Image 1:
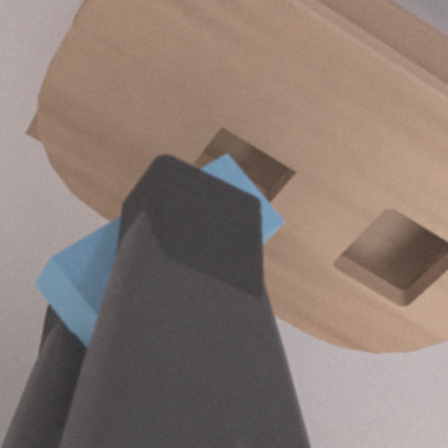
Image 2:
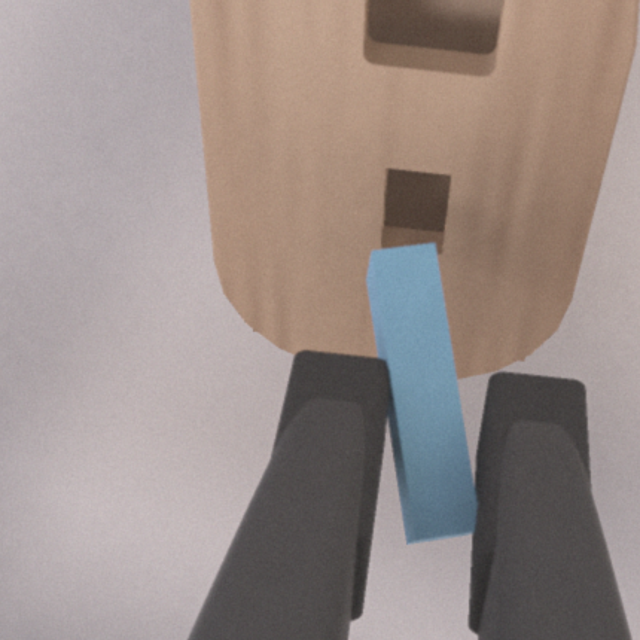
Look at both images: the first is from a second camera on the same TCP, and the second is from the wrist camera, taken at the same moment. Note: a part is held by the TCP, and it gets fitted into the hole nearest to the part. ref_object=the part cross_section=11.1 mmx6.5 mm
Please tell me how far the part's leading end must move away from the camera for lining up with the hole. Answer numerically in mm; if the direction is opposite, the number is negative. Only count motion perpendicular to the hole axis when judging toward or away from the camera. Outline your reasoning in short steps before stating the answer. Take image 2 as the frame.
Image 2: leading end at [399, 262], hole at [415, 212]
Image 1: leading end at [244, 200], hole at [244, 167]
Let g be the gap along the axis, d the offset away from image 2's camera, and s the offset to the right in image 2
s ≈ -1.0 mm
In image 2 it looks 5.3 mm out along the axis: 0.67 g + 0.74 d = 5.3
In image 1 it looks 4.0 mm out along the axis: 0.56 g - 0.36 d + 0.75 s = 4.0
Solving: g = 8.3 mm, d = -0.3 mm
Final answer: 0.3

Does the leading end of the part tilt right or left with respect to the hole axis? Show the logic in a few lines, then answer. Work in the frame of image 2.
Leading end at [399, 262]
20 mm back along its center line: [428, 448]
If it were straight, that would be at [379, 410]
The difference has a component of 55.0 px right
At about 10.14 px/mm, that's 55.0 / 10.14 = 5.4 mm
Its tail end leans asin(5.4 / 20) = 16° that way, so its leading end points left
Final answer: left

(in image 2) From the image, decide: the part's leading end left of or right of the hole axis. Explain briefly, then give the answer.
Leading end at [399, 262], hole at [415, 212]
Gap along the axis ≈ 8.3 mm
Pushed straight in, it lands at [406, 209]
Its miss has a component of 9.4 px left
Scale that way ≈ 9.1 px/mm
Offset = 9.4 / 9.1 = 1.0 mm
Final answer: left

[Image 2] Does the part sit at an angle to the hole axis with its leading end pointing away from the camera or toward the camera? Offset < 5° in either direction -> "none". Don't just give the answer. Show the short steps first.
If it were straight, the part would be seen about 44° from end-on
It's seen about 75° from end-on
Its tail end leans 75 - 44 = 31° away from the camera, so its leading end points toward the camera
Final answer: toward

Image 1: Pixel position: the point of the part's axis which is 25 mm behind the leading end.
[100, 292]

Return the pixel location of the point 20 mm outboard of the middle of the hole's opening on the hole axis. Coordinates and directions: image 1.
[225, 262]

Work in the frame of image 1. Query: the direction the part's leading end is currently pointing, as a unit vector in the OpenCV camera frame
[0.70, -0.44, 0.57]

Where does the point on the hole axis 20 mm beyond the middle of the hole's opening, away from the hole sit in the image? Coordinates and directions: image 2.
[398, 348]

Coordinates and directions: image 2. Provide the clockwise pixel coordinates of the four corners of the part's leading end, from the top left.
[371, 250], [434, 242], [424, 272], [366, 279]

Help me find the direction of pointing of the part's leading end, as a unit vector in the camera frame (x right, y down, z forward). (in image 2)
[-0.15, -0.98, 0.14]

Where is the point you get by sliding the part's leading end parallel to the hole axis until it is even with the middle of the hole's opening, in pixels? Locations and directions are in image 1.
[251, 164]

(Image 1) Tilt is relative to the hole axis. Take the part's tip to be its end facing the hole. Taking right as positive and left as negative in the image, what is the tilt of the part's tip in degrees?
33°

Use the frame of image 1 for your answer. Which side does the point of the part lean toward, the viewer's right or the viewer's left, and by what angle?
The viewer's right, 33°

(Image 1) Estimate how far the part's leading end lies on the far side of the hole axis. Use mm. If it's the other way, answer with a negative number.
-0.8

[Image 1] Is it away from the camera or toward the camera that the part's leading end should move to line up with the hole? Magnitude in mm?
away, 0.8 mm
